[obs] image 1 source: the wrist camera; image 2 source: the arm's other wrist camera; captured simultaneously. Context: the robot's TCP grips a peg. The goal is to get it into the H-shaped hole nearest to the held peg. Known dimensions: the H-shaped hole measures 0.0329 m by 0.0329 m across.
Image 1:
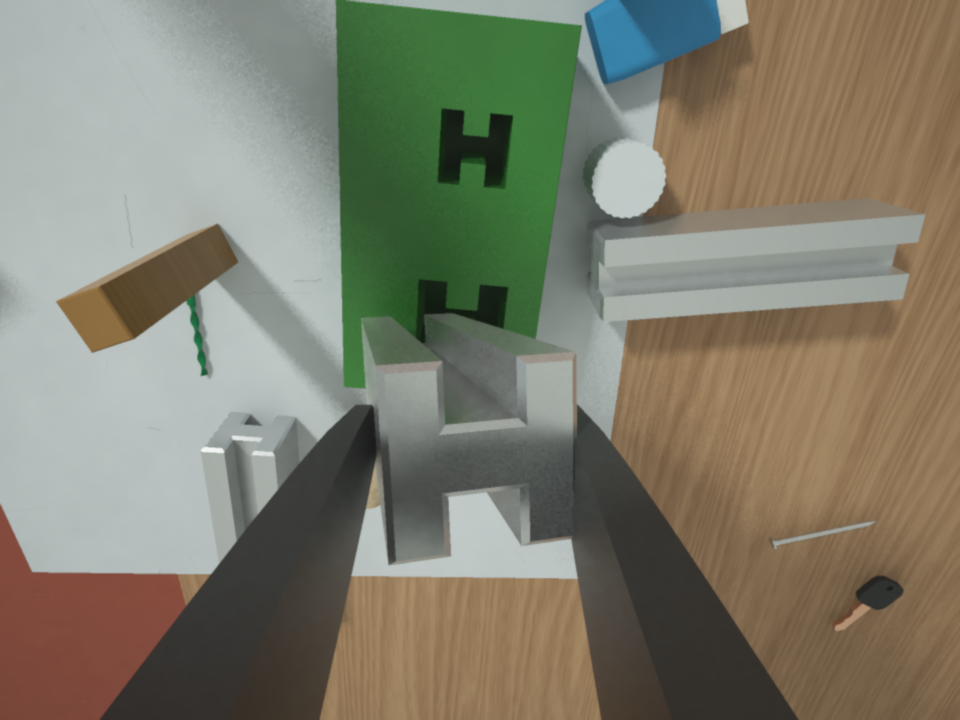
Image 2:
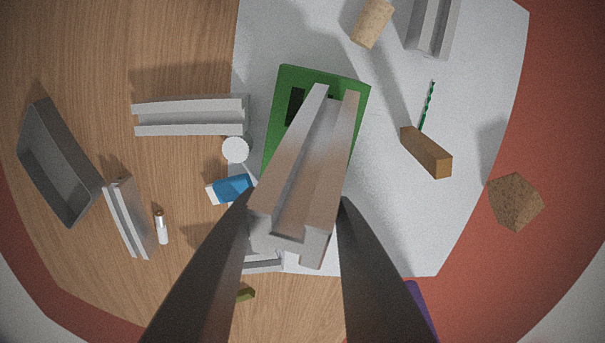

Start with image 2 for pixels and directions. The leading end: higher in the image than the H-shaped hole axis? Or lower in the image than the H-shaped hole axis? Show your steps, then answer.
Leading end at (334,106), H-shaped hole at (308,110)
Gap along the axis ≈ 12.5 mm
Pushed straight in, it lands at (332,103)
Its miss has a component of 8.0 px toward the top of the picture
Scale that way ≈ 1.24 px/mm
Offset = 8.0 / 1.24 = 6.5 mm
=> Higher
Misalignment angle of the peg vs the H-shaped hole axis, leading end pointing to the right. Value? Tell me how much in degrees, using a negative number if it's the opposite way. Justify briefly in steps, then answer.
Leading end at (334,106)
50 mm back along its center line: (320,145)
If it were straight, that would be at (345,124)
The difference has a component of 22.9 px to the left
At about 1.76 px/mm, that's 22.9 / 1.76 = 13.0 mm
Its back end leans asin(13.0 / 50) = 15° that way, so its leading end points to the right
=> 15
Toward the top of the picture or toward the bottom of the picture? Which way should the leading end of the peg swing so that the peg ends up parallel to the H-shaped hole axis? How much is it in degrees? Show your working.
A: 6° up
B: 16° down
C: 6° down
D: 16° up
Leading end at (334,106)
50 mm back along its center line: (320,145)
If it were straight, that would be at (345,124)
The difference has a component of 23.4 px toward the bottom of the picture
At about 1.69 px/mm, that's 23.4 / 1.69 = 13.8 mm
Its back end leans asin(13.8 / 50) = 16° that way, so its leading end points toward the top of the picture
=> B
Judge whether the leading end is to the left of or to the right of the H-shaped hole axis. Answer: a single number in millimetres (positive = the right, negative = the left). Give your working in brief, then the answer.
Leading end at (334,106), H-shaped hole at (308,110)
Gap along the axis ≈ 12.5 mm
Pushed straight in, it lands at (332,103)
Its miss has a component of 24.2 px to the right
Scale that way ≈ 1.27 px/mm
Offset = 24.2 / 1.27 = 19.1 mm
=> 19.1
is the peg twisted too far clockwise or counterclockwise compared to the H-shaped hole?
counterclockwise
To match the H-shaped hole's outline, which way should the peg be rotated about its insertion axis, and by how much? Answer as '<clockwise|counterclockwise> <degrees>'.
clockwise 5
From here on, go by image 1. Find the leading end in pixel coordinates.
(409,360)
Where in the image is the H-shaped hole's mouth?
(460,324)
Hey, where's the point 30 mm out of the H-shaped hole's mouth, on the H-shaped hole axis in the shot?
(457,359)
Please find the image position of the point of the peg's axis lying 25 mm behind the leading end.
(417,370)
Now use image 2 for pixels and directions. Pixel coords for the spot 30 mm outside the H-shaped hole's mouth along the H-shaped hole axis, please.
(309,120)
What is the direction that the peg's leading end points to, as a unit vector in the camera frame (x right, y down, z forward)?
[0.26, -0.66, 0.71]
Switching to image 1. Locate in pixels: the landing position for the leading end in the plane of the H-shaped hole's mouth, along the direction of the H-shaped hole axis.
(413,345)
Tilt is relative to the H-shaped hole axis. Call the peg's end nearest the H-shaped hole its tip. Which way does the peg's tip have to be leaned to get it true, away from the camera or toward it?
Toward
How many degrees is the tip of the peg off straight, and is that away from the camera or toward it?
20°, away from the camera
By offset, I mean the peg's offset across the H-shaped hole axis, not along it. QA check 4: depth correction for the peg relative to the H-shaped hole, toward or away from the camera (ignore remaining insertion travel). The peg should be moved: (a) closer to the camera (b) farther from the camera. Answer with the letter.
a
